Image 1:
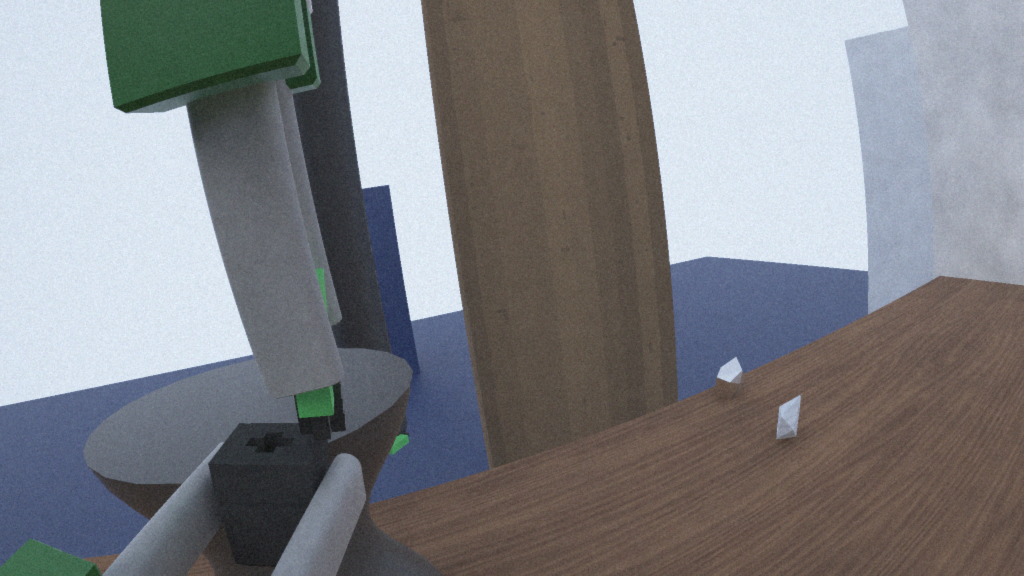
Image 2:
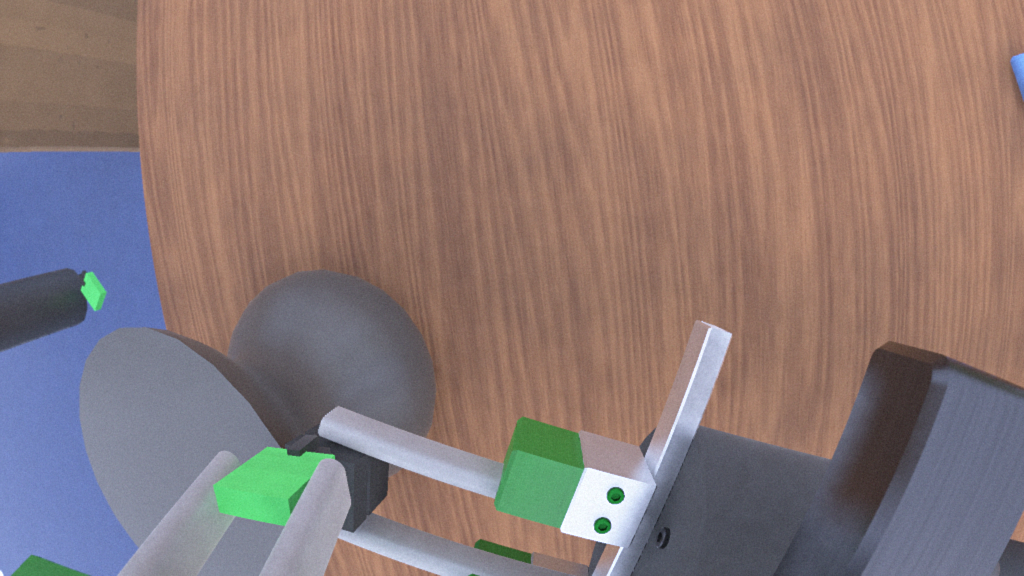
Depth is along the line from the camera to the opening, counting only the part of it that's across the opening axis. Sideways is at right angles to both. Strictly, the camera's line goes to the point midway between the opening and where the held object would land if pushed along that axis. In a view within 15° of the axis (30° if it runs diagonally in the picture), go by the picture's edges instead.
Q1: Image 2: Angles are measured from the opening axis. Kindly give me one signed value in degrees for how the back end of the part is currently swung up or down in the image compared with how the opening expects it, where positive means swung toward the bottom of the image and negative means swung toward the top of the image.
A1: +4°

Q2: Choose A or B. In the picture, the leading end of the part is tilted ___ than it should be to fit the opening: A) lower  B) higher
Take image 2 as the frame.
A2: B

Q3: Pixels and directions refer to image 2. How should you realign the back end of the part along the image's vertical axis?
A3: Tilt it up

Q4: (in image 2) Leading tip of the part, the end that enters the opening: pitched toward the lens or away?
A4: Away

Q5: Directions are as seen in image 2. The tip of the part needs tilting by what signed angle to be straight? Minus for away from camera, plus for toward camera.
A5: +3°

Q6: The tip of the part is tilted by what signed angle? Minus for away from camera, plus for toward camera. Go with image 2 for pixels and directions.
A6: -3°

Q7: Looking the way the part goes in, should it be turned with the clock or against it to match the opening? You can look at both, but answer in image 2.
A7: With it

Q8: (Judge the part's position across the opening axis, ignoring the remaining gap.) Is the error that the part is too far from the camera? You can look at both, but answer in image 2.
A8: No

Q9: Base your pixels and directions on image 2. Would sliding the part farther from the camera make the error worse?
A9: No

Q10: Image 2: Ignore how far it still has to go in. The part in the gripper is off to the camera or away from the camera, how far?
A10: To the camera, 8.4 mm.

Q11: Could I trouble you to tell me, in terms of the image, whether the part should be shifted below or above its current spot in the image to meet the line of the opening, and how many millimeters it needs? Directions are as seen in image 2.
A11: Below, 7.5 mm

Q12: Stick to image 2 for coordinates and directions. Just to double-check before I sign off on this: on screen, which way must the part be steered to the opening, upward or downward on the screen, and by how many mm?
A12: Downward, 7.5 mm

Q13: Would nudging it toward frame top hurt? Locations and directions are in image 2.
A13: Yes
